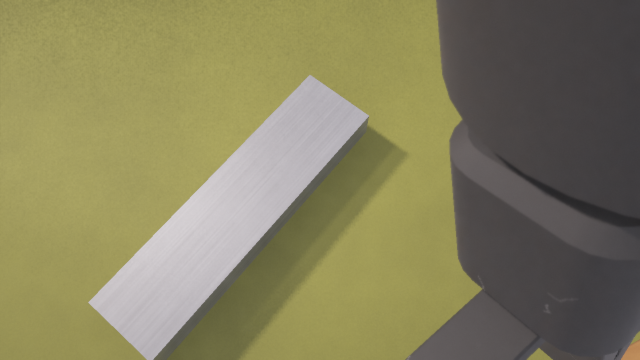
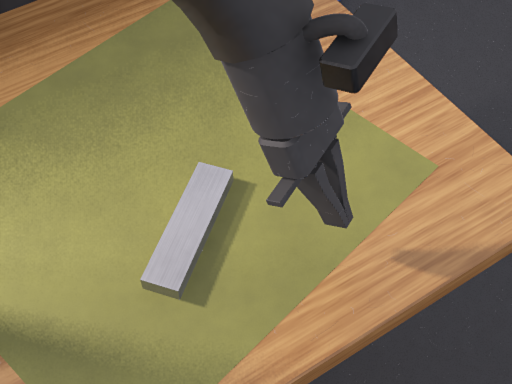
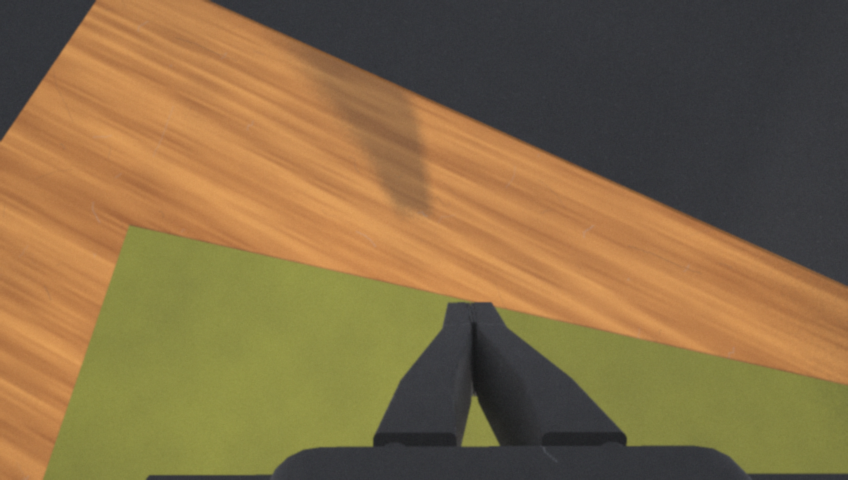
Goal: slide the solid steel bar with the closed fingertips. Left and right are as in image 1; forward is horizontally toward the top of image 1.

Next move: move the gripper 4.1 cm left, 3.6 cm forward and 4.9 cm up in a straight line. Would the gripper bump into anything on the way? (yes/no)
no
